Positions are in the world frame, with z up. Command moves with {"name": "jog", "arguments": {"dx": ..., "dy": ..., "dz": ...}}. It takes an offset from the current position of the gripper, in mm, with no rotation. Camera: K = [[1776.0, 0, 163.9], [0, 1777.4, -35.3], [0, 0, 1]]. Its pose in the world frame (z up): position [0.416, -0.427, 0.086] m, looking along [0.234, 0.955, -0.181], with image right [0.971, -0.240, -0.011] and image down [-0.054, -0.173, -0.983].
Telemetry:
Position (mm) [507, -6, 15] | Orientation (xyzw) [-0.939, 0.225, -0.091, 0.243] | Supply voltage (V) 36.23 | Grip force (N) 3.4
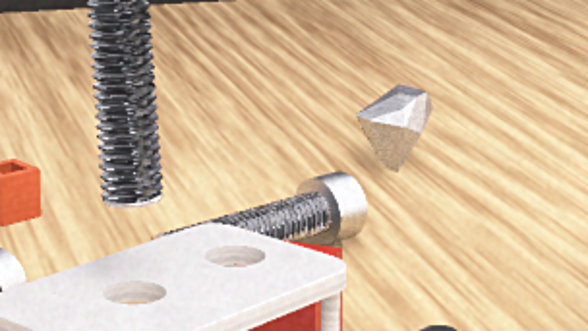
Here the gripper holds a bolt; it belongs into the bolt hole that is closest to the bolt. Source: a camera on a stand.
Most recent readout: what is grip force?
3.4 N
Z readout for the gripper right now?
15 mm
